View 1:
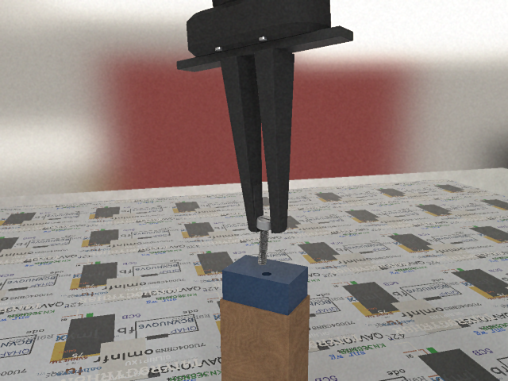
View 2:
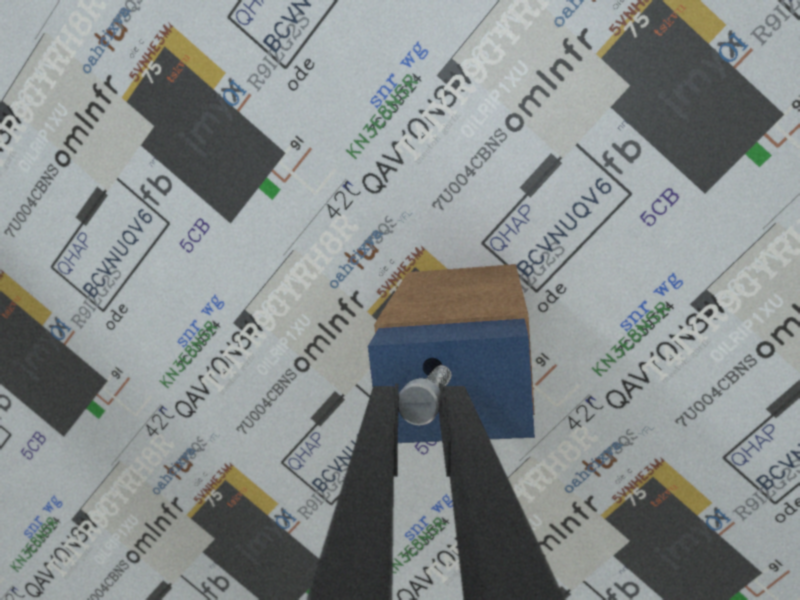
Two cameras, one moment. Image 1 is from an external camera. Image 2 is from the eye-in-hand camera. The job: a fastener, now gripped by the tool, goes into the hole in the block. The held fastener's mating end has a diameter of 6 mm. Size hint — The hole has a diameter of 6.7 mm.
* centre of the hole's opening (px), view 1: (266, 274)
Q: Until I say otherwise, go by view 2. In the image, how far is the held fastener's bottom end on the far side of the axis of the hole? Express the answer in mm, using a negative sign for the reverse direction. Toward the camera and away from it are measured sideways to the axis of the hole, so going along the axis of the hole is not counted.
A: -0.9
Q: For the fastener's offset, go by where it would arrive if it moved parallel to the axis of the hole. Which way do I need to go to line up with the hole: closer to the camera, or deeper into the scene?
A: Deeper into the scene.
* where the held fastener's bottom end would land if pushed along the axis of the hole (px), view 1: (262, 272)
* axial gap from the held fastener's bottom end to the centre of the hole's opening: 7.1 mm
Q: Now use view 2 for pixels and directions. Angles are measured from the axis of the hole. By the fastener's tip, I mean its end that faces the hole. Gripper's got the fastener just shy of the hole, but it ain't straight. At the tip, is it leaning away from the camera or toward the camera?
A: Away
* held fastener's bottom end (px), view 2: (442, 374)
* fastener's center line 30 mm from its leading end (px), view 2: (420, 400)
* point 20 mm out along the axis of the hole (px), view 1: (266, 246)
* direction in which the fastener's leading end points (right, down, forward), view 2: [0.26, -0.13, 0.96]
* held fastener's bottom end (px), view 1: (262, 263)
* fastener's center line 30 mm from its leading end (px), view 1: (265, 224)
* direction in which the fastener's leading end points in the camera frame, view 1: [-0.06, 0.93, 0.36]
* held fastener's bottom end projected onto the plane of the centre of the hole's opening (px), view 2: (443, 367)
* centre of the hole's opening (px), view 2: (432, 367)
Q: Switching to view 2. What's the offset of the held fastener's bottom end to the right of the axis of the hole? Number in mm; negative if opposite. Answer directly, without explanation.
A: +3.5
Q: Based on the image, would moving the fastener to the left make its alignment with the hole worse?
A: No
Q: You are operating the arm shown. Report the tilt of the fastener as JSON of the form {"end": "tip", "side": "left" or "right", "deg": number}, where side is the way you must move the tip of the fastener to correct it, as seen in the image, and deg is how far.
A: {"end": "tip", "side": "left", "deg": 8.5}
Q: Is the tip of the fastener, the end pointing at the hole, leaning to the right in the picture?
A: Yes
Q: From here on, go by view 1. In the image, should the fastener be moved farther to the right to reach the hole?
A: Yes
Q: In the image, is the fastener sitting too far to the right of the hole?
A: No
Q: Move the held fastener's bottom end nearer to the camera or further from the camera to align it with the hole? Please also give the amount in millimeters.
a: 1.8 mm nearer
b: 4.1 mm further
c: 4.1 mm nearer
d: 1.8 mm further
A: a
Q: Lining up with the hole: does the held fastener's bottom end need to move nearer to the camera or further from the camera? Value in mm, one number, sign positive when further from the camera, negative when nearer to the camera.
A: -1.8
